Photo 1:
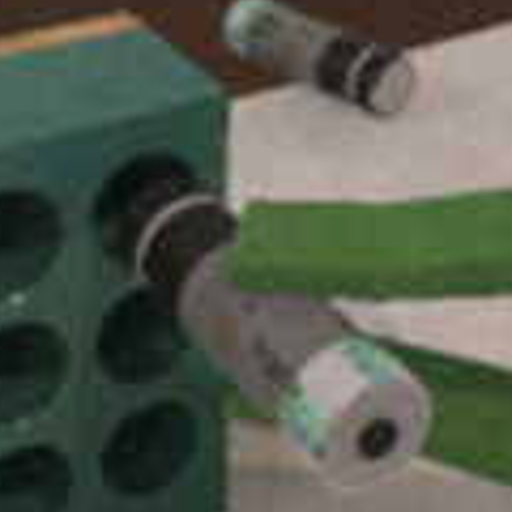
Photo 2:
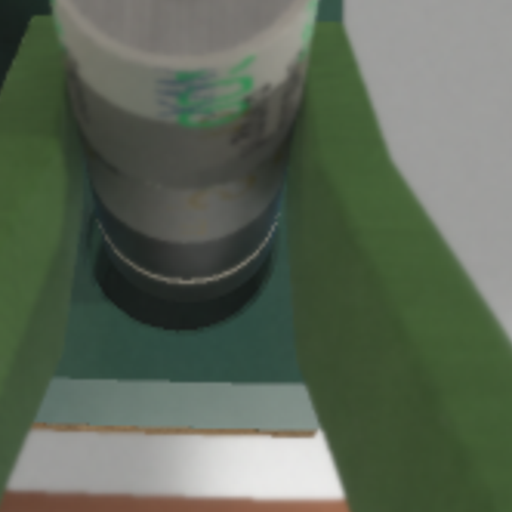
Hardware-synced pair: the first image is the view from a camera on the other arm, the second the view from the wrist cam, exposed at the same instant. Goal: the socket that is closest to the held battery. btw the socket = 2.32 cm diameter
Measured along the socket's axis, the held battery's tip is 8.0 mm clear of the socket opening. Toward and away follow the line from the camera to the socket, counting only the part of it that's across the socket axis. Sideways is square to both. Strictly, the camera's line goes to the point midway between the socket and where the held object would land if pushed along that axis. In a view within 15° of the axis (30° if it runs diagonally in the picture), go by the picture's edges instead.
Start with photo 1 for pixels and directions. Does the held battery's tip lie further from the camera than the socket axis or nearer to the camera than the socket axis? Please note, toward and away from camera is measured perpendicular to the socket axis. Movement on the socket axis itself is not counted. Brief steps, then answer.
Photo 1: tip at (165, 224), socket at (147, 209)
Photo 2: tip at (187, 217), socket at (179, 237)
Let g be the gap along the axis, d the offset away from photo 1's camera, and s the offset downward in photo 1
s ≈ -0.3 mm
In photo 1 it looks 4.4 mm out along the axis: 0.63 g + 0.77 d = 4.4
In photo 2 it looks 2.5 mm out along the axis: 0.28 g - 0.57 d + 0.77 s = 2.5
Solving: g = 8.0 mm, d = -0.9 mm
Final answer: nearer
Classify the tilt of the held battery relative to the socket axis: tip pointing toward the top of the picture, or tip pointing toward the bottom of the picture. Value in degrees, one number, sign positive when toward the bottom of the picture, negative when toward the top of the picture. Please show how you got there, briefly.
Tip at (165, 224)
50 mm back along its center line: (306, 366)
If it were straight, that would be at (306, 363)
The difference has a component of 2.4 px toward the bottom of the picture
At about 6.16 px/mm, that's 2.4 / 6.16 = 0.4 mm
Its rear end leans asin(0.4 / 50) = 0° that way
Final answer: 0
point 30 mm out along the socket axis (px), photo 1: (223, 284)
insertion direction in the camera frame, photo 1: [-0.46, -0.36, 0.81]
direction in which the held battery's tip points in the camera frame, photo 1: [-0.46, -0.37, 0.80]
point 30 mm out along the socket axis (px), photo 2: (180, 157)
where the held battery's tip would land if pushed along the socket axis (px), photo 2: (187, 236)
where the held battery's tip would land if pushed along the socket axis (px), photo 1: (146, 205)
